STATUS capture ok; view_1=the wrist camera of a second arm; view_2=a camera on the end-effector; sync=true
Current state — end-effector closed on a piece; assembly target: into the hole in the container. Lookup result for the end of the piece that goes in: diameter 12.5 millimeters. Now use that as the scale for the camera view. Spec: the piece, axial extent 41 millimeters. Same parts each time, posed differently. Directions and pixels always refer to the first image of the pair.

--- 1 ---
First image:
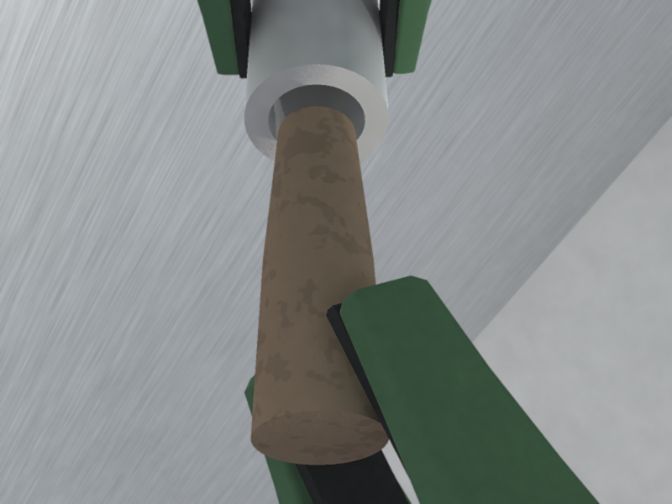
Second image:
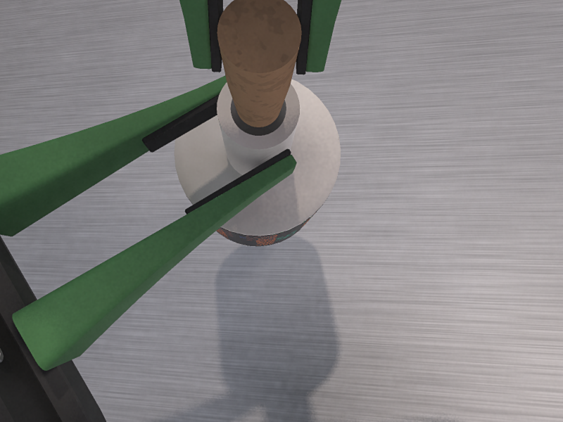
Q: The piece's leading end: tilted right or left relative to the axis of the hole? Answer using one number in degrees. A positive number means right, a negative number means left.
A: 0
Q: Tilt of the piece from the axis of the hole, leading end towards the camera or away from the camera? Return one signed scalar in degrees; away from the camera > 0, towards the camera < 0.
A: 0
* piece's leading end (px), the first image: (316,135)

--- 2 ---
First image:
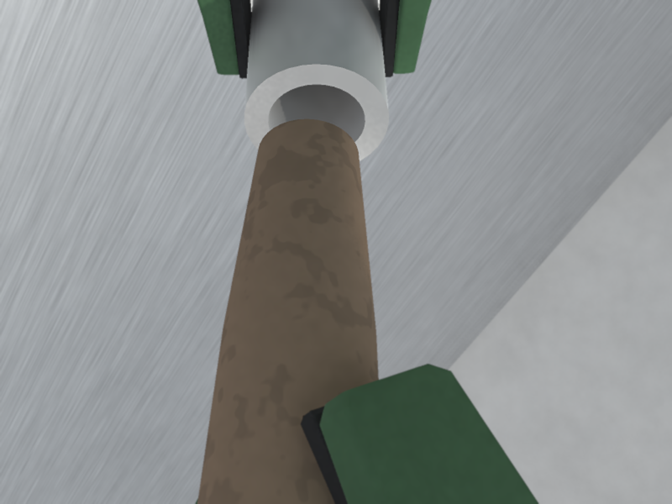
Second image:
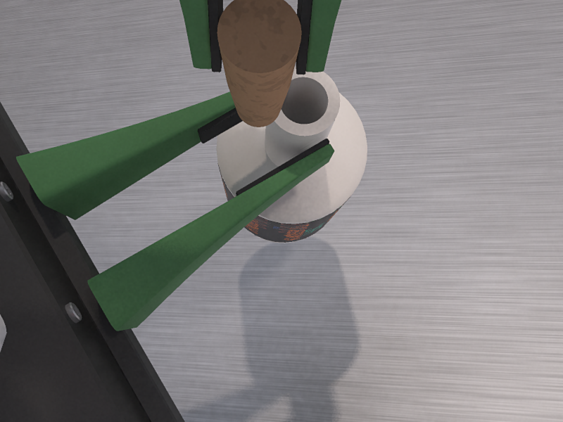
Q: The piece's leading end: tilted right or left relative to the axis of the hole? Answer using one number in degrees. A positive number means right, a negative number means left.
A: +2
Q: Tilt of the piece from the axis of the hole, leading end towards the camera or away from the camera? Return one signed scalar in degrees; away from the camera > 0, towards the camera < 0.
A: +1
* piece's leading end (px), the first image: (308,157)

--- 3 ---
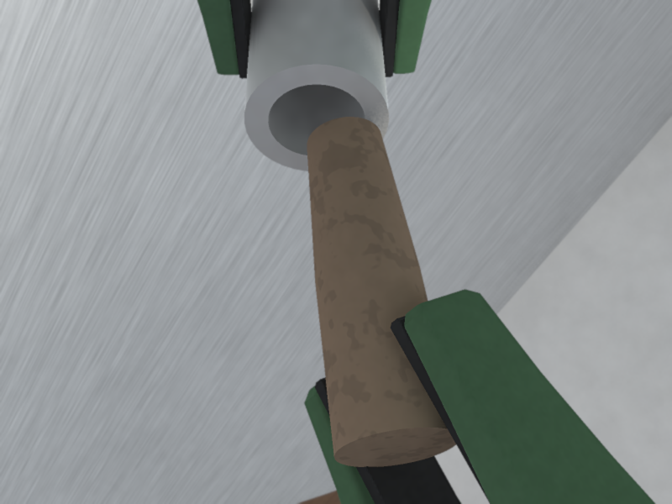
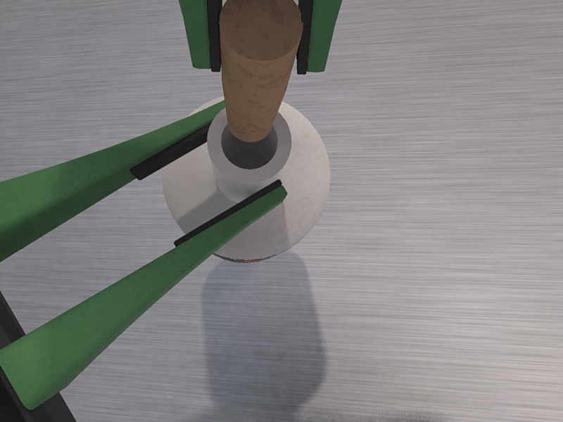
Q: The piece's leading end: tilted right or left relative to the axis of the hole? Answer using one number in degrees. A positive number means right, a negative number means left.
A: -6
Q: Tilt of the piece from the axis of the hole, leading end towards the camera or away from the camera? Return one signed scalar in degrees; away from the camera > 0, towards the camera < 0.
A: -6
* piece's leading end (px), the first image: (344,142)

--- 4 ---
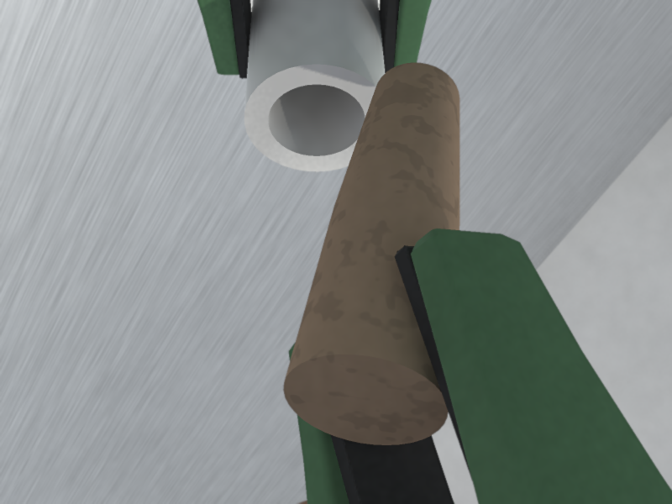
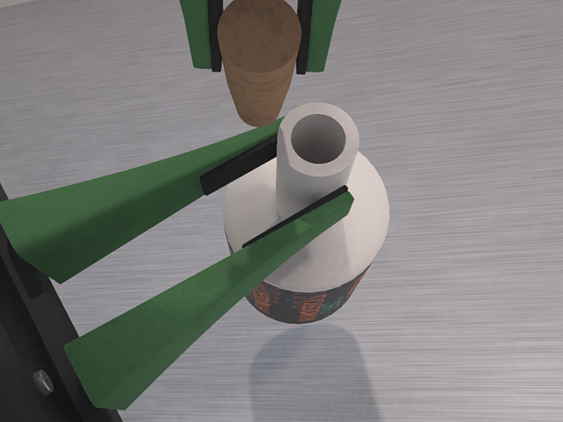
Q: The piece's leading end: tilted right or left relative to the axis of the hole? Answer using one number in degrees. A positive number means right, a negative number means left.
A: +11
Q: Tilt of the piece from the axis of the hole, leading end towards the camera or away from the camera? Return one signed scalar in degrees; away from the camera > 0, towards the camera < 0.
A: +7
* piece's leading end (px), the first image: (416,99)
